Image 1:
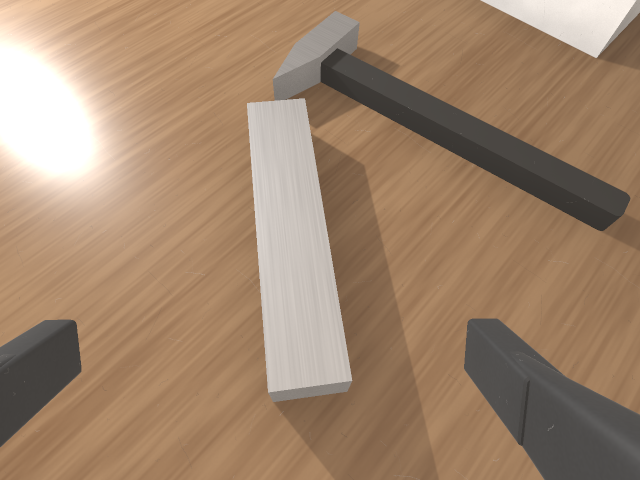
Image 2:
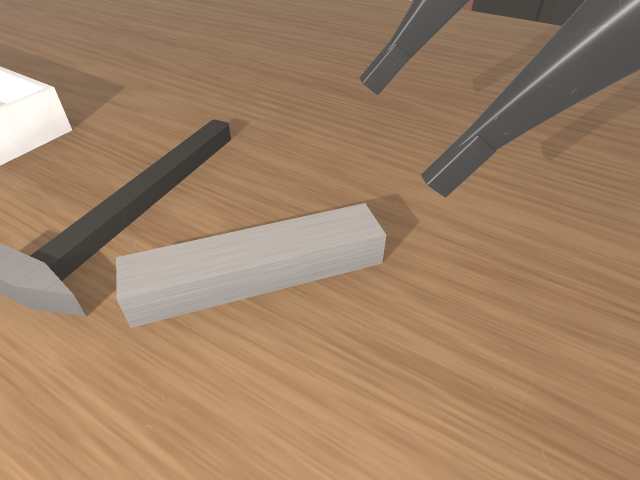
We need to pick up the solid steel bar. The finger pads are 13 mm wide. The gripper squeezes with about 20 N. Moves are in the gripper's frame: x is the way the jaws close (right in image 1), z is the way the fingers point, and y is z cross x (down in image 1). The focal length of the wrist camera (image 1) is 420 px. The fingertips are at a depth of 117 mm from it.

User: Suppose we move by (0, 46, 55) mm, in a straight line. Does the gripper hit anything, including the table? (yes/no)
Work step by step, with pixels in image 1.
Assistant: Path of the gripper's tip: (274, 345) to (287, 390)
Height above the table: 107 mm to 35 mm
Nothing is in the way.
Answer: no

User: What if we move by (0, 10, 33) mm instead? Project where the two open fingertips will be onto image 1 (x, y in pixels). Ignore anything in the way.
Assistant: (133, 333) and (430, 332)

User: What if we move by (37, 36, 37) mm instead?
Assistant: (240, 391) and (519, 389)
